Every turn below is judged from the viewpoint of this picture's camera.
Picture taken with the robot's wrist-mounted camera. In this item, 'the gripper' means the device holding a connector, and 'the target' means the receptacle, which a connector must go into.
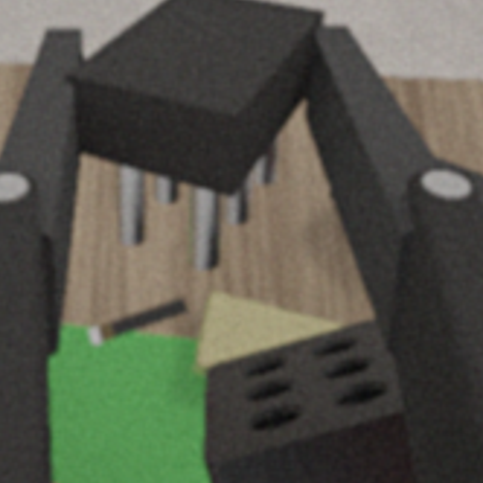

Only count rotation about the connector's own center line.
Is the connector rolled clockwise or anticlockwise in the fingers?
clockwise
